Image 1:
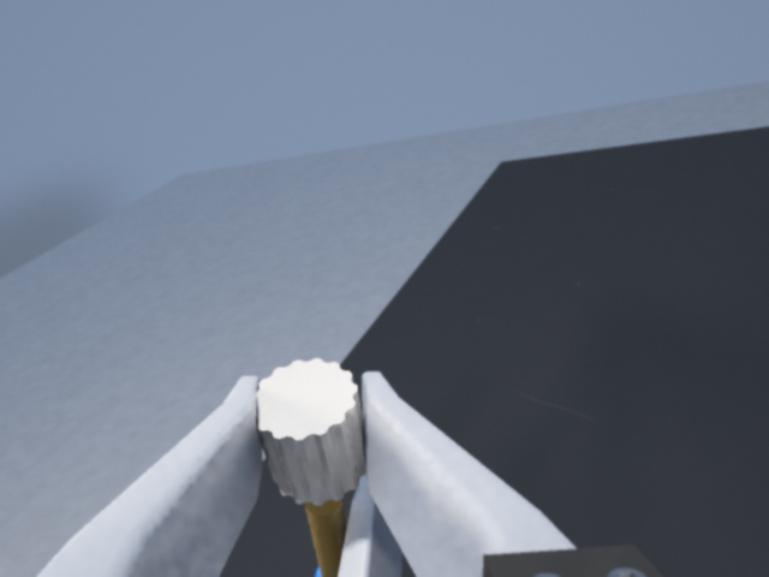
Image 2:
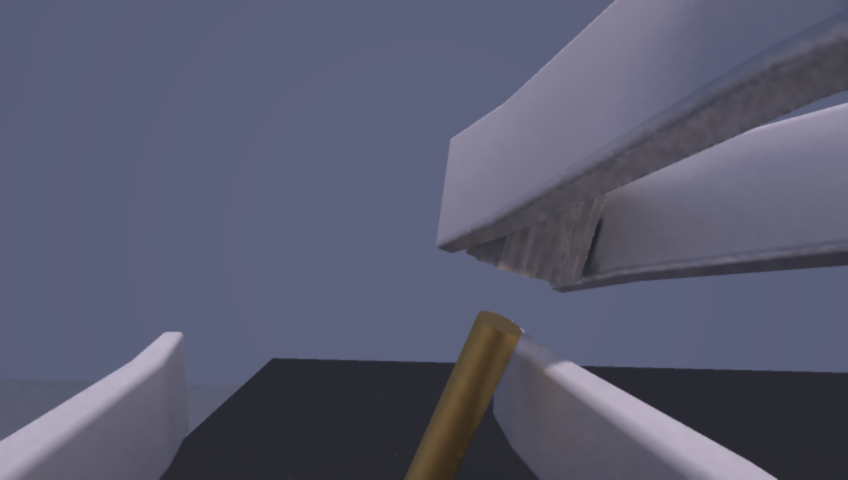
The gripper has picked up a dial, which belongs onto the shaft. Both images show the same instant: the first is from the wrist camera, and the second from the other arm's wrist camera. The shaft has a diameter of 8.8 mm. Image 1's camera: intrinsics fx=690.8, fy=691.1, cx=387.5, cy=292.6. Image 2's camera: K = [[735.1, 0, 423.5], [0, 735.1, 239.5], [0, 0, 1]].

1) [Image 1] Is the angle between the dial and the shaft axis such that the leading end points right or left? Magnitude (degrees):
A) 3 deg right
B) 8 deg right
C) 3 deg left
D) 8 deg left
A

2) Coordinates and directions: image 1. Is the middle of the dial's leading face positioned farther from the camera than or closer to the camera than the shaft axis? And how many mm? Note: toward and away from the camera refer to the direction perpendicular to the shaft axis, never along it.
farther, 2.6 mm

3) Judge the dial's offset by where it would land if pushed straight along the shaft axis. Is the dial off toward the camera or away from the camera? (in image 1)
away from the camera

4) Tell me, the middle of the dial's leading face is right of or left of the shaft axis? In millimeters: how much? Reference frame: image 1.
right, 1.1 mm

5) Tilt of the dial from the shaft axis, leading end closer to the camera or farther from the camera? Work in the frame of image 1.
closer

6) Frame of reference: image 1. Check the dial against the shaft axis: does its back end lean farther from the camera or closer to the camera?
farther
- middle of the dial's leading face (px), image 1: (321, 462)
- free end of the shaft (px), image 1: (322, 498)
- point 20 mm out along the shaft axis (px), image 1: (314, 453)
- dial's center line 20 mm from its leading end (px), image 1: (305, 402)
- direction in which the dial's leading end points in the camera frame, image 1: [0.11, 0.78, 0.62]
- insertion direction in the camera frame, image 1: [0.02, 0.70, 0.72]
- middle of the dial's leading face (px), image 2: (520, 263)
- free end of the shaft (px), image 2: (500, 322)
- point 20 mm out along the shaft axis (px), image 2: (544, 225)
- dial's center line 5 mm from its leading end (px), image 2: (527, 238)
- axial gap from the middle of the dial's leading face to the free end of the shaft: 11.2 mm
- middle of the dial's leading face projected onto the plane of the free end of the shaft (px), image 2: (496, 316)
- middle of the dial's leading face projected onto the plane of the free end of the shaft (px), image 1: (325, 487)

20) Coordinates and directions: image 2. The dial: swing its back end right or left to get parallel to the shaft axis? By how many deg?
right, 8 deg

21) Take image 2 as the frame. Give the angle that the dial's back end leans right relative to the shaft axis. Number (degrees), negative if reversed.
-8

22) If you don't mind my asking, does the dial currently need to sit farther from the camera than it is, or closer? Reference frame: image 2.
closer

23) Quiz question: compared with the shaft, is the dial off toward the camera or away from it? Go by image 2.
Away from it
